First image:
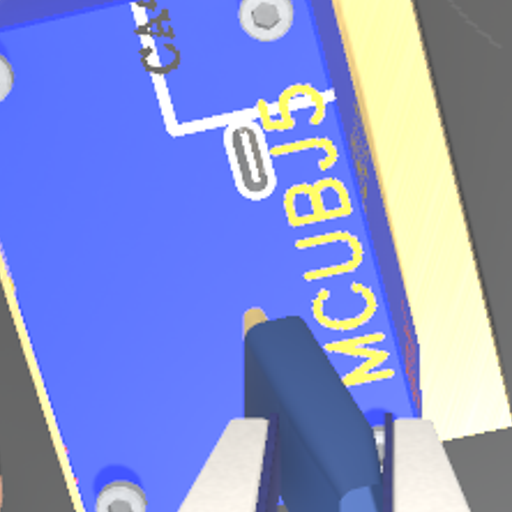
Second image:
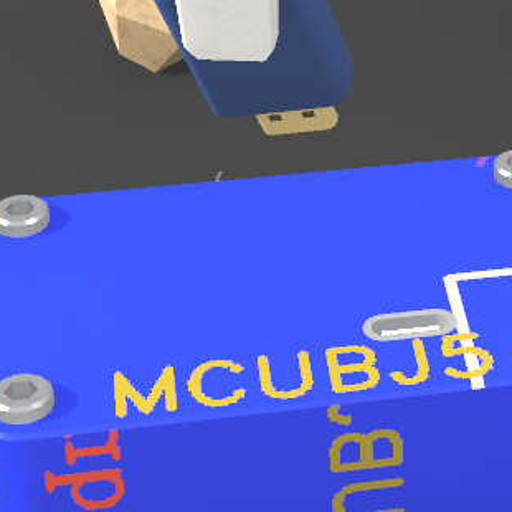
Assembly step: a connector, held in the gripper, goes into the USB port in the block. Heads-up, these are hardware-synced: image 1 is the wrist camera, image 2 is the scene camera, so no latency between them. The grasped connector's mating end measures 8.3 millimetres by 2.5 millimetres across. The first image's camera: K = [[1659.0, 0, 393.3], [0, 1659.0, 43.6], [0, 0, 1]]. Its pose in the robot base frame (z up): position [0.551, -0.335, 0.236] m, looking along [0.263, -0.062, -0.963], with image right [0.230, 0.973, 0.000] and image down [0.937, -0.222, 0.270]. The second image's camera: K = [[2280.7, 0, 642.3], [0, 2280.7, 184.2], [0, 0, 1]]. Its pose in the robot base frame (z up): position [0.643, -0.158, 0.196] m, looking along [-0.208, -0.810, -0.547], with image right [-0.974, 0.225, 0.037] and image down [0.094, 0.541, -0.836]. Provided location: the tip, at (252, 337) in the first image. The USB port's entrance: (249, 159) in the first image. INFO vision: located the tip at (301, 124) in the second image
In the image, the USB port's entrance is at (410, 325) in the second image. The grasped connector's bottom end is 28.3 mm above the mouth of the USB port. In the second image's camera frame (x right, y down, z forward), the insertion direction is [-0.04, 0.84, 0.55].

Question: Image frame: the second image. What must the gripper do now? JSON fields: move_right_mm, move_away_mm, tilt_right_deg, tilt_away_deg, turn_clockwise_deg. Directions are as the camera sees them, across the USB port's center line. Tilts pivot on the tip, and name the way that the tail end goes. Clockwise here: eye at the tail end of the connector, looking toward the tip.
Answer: {"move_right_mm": 11.2, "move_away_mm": 1.0, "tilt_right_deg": 13, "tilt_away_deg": 22, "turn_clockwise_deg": -13}
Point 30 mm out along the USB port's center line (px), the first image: (226, 252)
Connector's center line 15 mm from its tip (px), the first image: (298, 417)
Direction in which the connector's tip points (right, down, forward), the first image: [-0.39, -0.42, 0.82]
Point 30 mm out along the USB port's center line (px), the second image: (404, 102)
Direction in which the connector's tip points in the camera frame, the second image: [0.15, 0.55, 0.82]
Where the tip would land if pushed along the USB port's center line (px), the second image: (312, 334)
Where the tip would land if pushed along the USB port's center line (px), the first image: (270, 240)
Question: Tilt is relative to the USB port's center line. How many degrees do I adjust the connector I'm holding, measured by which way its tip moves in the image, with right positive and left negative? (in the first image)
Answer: 25°
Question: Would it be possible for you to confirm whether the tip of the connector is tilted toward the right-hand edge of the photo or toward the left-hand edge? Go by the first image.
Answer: It is tilted toward the left-hand edge.
